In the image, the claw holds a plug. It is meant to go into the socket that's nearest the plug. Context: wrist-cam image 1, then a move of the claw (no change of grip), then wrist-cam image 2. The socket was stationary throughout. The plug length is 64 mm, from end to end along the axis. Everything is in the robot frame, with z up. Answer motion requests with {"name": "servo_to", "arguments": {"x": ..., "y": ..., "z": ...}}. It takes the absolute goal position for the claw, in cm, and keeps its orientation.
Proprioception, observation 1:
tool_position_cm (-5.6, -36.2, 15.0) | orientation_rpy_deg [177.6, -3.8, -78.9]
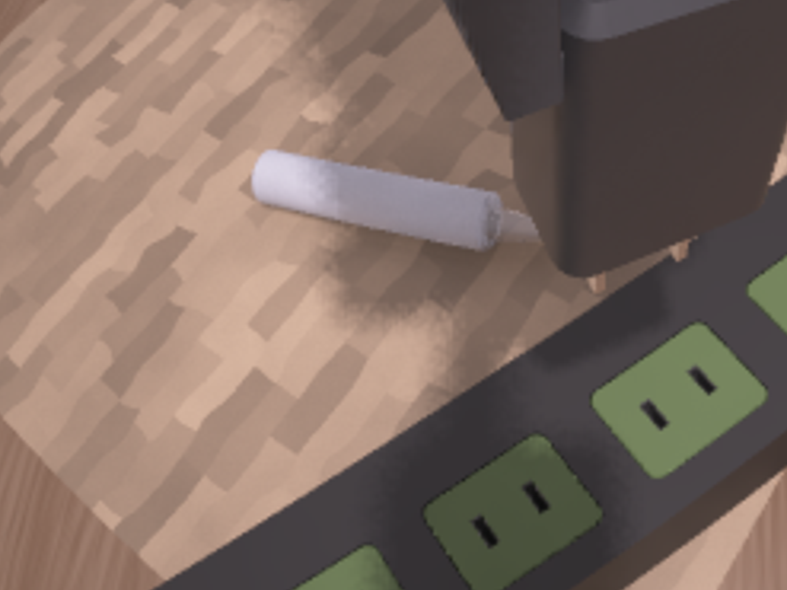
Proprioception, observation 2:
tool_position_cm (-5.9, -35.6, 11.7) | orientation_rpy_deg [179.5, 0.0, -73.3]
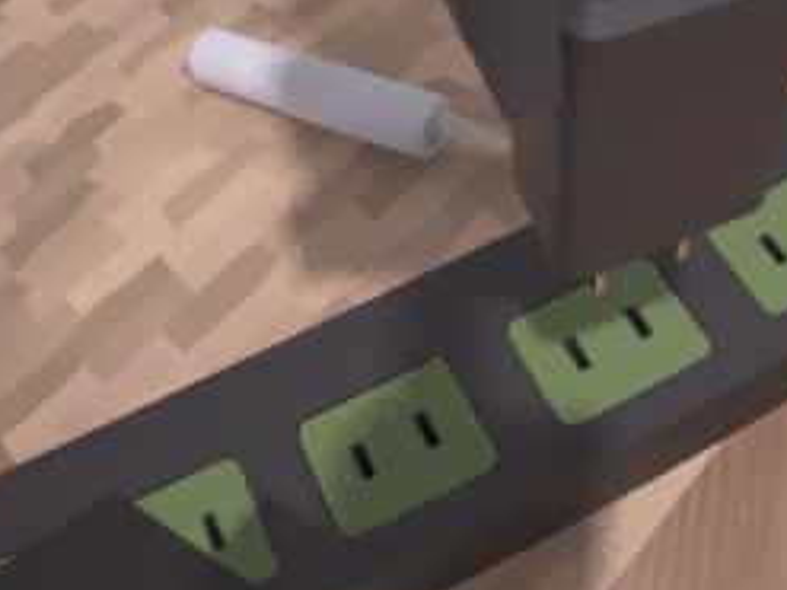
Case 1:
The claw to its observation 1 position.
{"name": "servo_to", "arguments": {"x": -5.6, "y": -36.2, "z": 15.0}}
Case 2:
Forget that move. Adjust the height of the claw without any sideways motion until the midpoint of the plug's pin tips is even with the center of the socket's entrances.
{"name": "servo_to", "arguments": {"x": -5.9, "y": -35.6, "z": 7.6}}
